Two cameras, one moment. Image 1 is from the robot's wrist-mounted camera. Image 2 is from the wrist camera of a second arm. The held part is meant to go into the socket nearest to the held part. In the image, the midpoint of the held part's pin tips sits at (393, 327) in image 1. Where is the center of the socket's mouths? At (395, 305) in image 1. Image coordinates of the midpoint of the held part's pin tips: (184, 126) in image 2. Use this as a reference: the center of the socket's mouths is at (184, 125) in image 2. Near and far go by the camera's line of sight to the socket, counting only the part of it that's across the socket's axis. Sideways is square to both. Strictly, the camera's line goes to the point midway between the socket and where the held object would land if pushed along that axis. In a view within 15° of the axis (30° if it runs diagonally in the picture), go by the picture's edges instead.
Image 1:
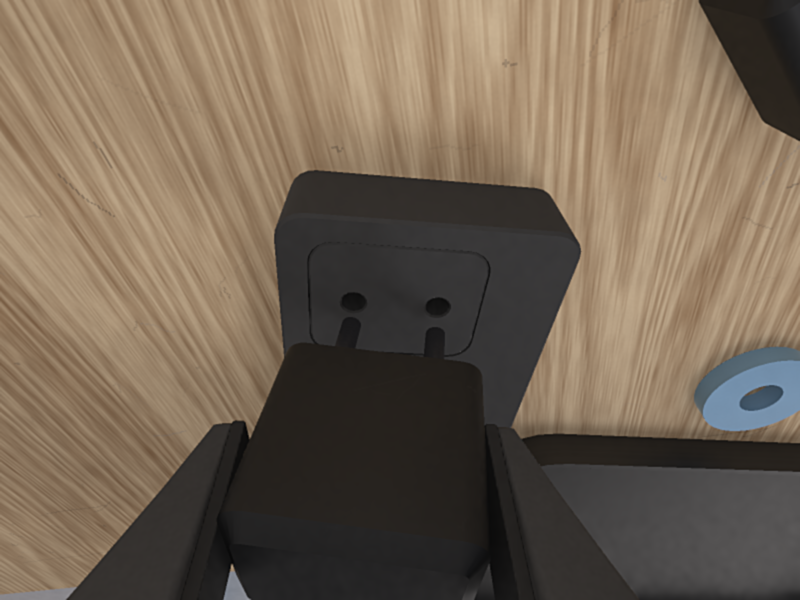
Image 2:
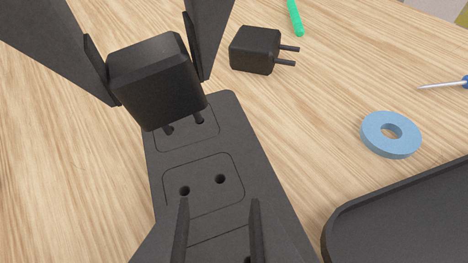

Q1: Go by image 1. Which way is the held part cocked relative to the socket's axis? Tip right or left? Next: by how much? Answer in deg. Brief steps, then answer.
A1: Tip at (393, 327)
50 mm back along its center line: (353, 560)
If it were straight, that would be at (397, 565)
The difference has a component of 44.5 px left
At about 7.04 px/mm, that's 44.5 / 7.04 = 6.3 mm
Its tail end leans asin(6.3 / 50) = 7° that way, so its tip points right
=> right, 7°

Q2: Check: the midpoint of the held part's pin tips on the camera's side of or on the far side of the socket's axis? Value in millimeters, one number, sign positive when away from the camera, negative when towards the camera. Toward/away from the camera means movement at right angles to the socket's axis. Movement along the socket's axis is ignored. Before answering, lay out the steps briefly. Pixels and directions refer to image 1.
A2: Image 1: tip at (393, 327), socket at (395, 305)
Image 2: tip at (184, 126), socket at (184, 125)
Let g be the gap along the axis, d the offset away from image 1's camera, and s the offset to the right in image 1
s ≈ -0.6 mm
In image 1 it looks 5.0 mm out along the axis: 0.64 g + 0.77 d = 5.0
In image 2 it looks -0.9 mm out along the axis: 0.66 g - 0.75 d + 0.06 s = -0.9
Solving: g = 3.1 mm, d = 3.9 mm
=> 3.9

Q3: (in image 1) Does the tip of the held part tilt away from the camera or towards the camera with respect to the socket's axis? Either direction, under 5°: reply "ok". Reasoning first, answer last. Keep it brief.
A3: If it were straight, the held part would be seen about 42° from end-on
It's seen about 42° from end-on
Its tail end leans 42 - 42 = 0°
=> ok
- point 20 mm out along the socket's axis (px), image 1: (397, 371)
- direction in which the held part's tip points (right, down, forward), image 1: [0.10, -0.61, 0.78]
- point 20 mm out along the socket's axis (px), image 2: (177, 102)
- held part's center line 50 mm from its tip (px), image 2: (146, 60)
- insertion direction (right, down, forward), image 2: [0.04, 0.61, 0.79]
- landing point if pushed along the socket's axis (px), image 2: (185, 129)
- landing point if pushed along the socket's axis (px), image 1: (393, 318)

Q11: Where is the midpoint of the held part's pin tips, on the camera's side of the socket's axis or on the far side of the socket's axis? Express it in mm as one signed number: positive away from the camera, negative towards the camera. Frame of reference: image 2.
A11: -4.0

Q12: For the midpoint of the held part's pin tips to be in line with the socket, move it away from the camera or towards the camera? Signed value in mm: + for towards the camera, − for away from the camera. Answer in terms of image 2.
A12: -4.0
